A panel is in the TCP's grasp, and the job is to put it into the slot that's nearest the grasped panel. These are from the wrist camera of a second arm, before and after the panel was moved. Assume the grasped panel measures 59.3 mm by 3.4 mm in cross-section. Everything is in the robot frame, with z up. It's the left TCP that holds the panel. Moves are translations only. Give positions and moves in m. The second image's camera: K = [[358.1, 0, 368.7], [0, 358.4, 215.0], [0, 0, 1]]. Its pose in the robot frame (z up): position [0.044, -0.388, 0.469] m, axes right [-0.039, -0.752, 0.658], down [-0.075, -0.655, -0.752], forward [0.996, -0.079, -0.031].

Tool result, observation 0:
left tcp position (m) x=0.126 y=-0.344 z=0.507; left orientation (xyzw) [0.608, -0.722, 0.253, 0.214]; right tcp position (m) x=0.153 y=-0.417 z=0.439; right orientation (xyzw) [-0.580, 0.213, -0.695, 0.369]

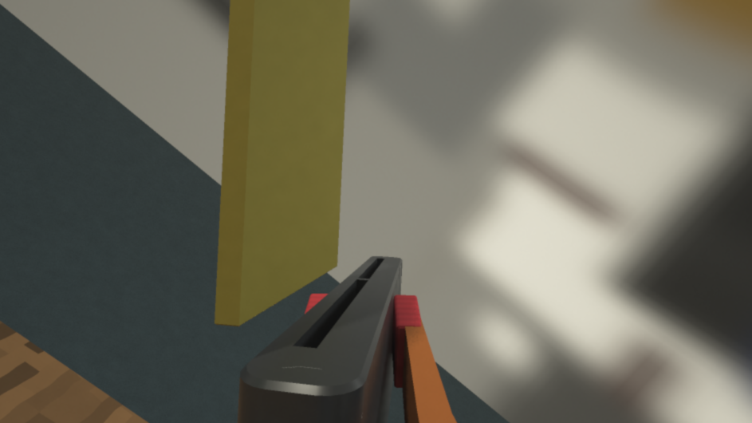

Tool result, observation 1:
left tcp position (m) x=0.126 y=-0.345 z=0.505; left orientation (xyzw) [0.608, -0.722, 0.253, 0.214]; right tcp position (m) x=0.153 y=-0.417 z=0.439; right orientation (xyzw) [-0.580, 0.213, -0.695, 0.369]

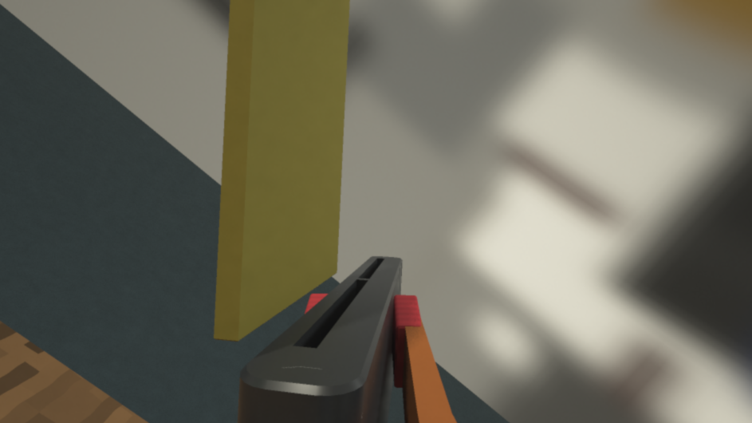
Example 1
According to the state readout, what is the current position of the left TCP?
x=0.126 y=-0.345 z=0.505

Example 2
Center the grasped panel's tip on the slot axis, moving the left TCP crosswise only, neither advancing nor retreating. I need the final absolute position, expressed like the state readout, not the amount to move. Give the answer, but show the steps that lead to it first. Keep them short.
Now at x=0.126 y=-0.345 z=0.505
Move by x=0.007 y=-0.008 z=0.005
x: 0.126 + 0.007 = 0.133
y: -0.345 - 0.008 = -0.353
z: 0.505 + 0.005 = 0.510
=> x=0.133 y=-0.353 z=0.510
